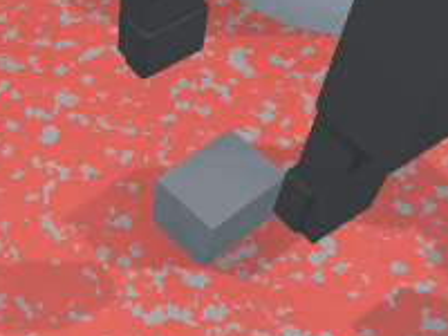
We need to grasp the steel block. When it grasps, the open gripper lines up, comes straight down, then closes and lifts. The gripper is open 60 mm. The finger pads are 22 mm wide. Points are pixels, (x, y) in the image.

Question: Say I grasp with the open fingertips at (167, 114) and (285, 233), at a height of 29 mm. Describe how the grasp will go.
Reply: The fingers miss it, and close on air.
